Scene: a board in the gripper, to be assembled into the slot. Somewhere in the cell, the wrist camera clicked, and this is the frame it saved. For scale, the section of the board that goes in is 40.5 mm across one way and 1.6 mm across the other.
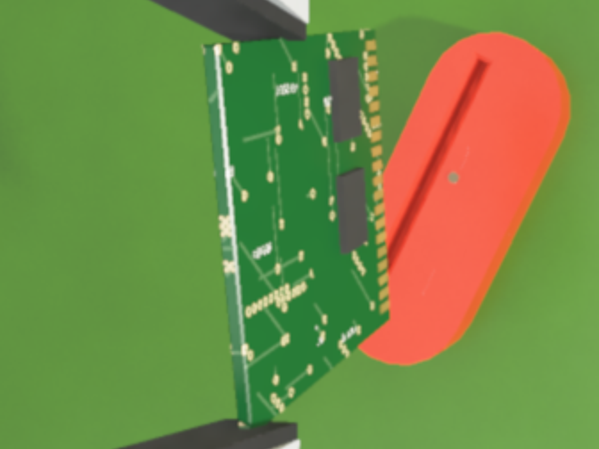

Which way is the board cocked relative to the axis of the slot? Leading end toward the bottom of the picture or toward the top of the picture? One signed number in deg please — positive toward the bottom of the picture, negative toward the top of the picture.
-9
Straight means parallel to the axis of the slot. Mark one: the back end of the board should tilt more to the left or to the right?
right
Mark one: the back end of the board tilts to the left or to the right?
left
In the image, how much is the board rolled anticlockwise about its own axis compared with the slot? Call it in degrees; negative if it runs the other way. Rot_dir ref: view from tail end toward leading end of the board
26
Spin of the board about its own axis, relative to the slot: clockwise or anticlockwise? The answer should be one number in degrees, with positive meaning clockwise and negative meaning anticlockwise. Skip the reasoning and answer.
-26
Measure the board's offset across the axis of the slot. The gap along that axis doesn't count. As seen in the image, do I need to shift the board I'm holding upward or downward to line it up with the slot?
upward
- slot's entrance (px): (431, 165)
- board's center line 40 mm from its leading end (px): (252, 238)
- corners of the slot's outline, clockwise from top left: (476, 57), (487, 62), (388, 270), (377, 264)
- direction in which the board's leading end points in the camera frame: [0.22, -0.28, 0.94]
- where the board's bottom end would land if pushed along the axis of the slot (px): (457, 179)
